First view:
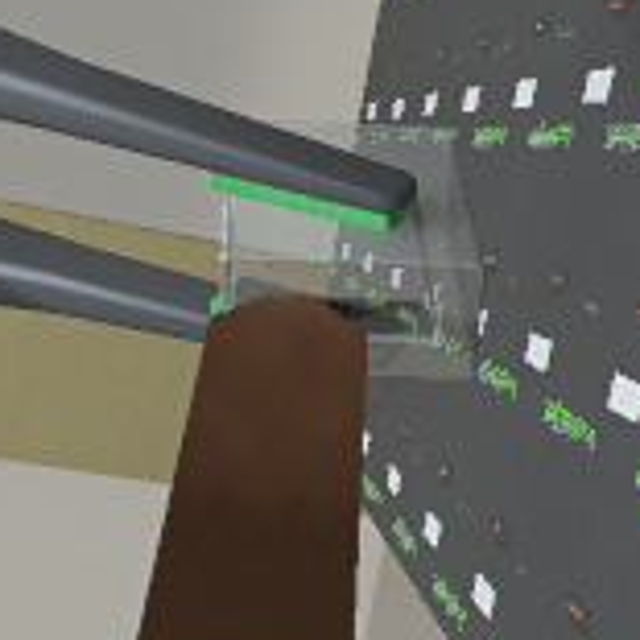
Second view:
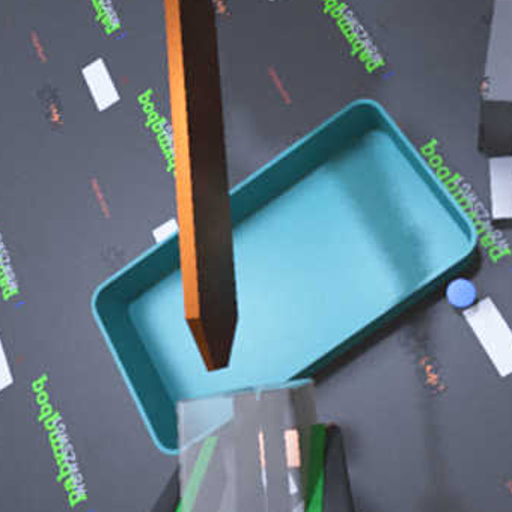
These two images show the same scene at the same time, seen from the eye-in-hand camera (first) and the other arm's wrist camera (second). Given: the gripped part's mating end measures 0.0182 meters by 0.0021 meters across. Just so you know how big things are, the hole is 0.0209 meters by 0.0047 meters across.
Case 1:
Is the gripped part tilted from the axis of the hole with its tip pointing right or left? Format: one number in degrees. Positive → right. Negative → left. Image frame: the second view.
0
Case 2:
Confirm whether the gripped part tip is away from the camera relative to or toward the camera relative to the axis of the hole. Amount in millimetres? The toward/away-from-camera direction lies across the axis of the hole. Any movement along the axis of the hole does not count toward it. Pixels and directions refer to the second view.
6.2 mm toward
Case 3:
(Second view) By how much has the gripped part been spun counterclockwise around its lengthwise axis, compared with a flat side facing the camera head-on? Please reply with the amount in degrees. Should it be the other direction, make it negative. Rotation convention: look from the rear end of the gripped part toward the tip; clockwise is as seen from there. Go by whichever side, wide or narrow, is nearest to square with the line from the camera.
-20
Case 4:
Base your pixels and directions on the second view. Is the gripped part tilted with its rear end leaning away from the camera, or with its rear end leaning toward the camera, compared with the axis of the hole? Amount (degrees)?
4° toward
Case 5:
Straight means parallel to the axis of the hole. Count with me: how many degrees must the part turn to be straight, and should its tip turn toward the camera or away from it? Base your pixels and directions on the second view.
4 degrees, toward the camera.
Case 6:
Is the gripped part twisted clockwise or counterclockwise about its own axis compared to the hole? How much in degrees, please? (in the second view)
4° clockwise
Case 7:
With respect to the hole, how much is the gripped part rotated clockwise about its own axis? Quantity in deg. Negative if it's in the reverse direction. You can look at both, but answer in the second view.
4
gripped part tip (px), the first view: (293, 301)
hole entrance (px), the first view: (352, 319)
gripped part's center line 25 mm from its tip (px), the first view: (278, 414)
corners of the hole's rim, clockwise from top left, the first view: (268, 299), (437, 305), (433, 339), (267, 333)
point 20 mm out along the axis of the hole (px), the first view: (358, 405)
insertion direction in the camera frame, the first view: [-0.07, -0.61, 0.79]
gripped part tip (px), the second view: (218, 369)
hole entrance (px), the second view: (257, 387)
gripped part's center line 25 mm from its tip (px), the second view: (207, 213)
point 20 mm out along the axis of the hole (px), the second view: (248, 271)
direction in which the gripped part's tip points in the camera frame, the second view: [0.11, 0.99, -0.13]
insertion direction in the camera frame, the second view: [0.12, 0.97, -0.20]
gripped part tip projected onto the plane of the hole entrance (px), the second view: (219, 393)
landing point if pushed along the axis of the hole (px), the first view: (293, 287)
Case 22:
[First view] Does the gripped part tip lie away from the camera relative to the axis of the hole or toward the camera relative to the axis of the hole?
toward
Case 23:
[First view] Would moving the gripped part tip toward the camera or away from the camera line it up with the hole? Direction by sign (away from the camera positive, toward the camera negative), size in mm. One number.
4.8
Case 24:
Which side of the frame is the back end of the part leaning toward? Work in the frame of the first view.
Left
